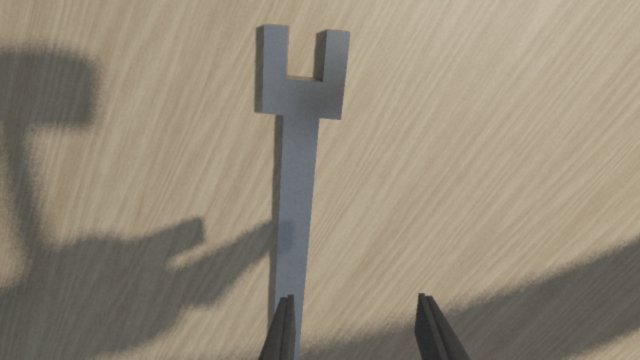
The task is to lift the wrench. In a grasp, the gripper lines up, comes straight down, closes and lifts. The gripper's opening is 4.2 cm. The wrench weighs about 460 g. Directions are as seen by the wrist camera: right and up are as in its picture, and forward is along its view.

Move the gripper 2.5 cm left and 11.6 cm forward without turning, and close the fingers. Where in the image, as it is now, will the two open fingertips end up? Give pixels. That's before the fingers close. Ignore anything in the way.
(267, 252) and (332, 251)

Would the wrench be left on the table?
No
